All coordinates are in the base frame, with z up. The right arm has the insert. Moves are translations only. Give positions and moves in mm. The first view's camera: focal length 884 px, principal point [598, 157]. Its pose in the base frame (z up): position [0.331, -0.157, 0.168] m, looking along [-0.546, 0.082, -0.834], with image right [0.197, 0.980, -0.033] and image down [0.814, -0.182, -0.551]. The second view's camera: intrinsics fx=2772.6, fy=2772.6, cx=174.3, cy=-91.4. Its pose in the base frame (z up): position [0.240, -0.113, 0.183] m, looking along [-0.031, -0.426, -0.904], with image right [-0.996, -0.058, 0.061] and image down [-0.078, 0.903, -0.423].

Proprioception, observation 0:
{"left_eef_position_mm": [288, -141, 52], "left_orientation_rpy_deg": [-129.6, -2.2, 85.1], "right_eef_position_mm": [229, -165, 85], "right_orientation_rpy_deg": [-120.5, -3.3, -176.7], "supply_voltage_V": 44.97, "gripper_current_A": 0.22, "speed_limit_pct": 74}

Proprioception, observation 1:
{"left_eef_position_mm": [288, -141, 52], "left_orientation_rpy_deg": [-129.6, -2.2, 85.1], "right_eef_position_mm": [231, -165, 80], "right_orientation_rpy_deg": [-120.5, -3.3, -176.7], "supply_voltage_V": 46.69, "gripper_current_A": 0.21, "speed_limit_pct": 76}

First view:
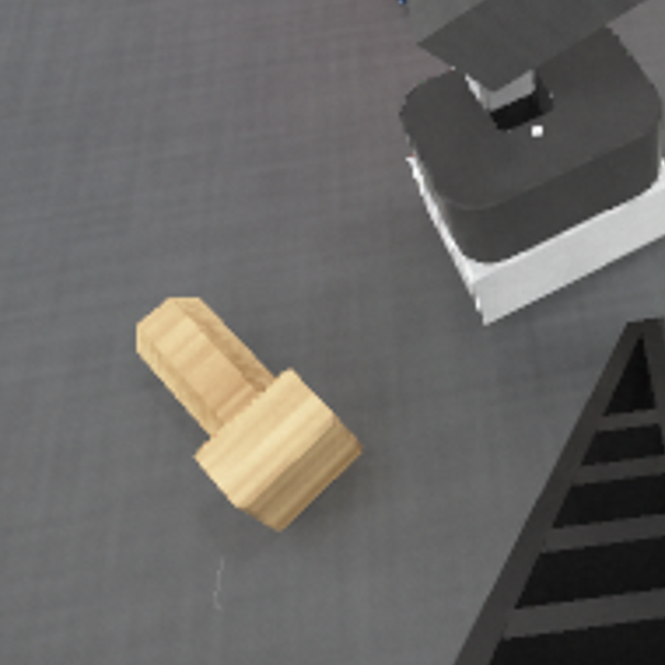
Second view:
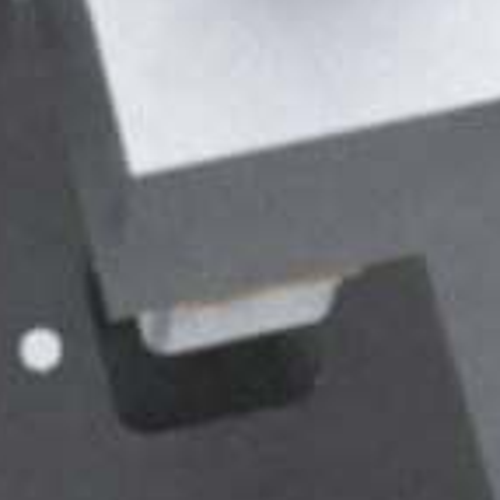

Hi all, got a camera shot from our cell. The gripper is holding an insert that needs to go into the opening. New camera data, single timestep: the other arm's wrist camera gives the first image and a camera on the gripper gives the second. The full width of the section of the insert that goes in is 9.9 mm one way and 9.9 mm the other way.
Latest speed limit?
76%

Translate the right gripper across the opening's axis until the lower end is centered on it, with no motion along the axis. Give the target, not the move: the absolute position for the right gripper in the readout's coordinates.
[231, -163, 80]

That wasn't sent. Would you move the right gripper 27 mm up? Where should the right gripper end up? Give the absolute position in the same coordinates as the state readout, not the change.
[231, -165, 107]

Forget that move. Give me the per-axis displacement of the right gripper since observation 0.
[2, 0, -5]
